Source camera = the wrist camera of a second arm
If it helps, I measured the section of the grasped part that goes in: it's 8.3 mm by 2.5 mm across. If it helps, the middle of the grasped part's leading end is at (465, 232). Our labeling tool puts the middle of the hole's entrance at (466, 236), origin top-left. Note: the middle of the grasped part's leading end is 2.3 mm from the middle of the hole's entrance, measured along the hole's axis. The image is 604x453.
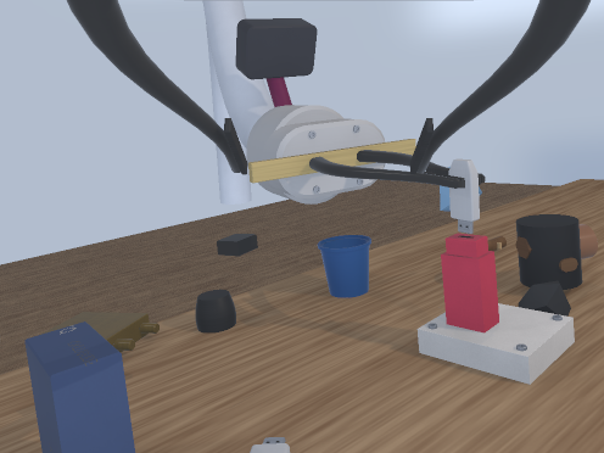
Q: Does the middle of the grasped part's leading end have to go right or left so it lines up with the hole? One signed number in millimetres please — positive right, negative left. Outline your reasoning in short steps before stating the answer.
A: Tip at (465, 232), hole at (466, 236)
Gap along the axis ≈ 2.3 mm
Pushed straight in, it lands at (466, 236)
Its miss has a component of 0.1 px left
Scale that way ≈ 2.11 px/mm
Offset = 0.1 / 2.11 = 0.0 mm
So: 0.0
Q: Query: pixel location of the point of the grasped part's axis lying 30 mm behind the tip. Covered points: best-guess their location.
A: (463, 171)
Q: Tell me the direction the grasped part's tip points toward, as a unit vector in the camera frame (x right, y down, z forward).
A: [0.08, 0.99, 0.14]
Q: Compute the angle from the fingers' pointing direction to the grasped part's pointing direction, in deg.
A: 90°
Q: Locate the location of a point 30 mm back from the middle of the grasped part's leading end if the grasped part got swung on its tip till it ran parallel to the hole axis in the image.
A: (460, 171)
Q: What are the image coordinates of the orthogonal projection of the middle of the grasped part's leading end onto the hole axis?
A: (465, 232)
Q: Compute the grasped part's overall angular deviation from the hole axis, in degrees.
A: 3°
